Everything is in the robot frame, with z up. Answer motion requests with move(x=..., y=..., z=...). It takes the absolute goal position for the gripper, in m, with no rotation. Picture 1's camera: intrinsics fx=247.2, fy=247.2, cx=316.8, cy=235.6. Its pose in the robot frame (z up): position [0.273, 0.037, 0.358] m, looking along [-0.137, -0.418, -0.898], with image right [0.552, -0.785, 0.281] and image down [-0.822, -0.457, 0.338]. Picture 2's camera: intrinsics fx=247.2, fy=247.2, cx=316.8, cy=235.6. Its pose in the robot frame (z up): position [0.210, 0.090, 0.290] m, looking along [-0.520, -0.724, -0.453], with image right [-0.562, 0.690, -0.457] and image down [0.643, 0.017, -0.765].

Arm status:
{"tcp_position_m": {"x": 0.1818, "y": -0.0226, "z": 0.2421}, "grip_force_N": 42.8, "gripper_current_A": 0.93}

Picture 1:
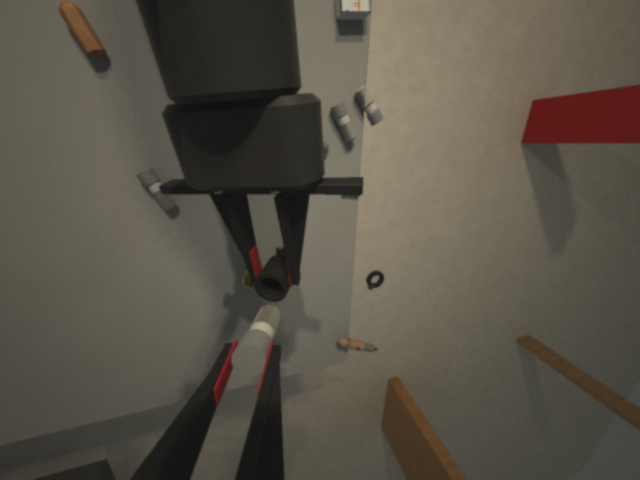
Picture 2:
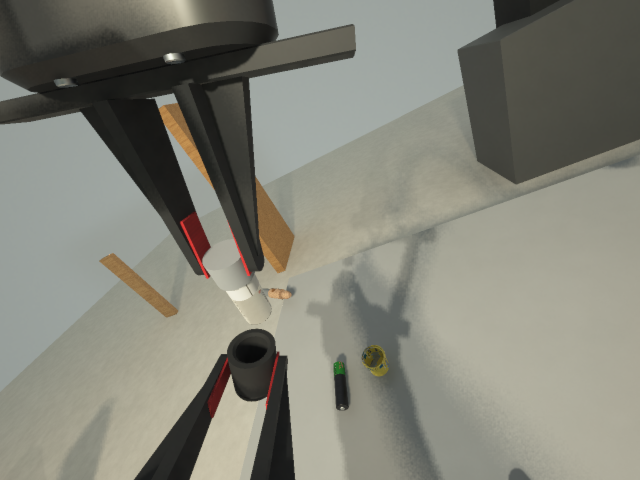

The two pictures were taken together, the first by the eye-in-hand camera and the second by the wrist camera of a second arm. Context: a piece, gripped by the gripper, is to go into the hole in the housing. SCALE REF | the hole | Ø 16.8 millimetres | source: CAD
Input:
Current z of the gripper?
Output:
0.2421 m
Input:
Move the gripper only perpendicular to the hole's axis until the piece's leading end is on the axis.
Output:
move(x=0.1956, y=-0.0115, z=0.2437)
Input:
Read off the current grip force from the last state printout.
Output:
42.8 N
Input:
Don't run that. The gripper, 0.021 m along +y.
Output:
move(x=0.1818, y=-0.0016, z=0.2421)
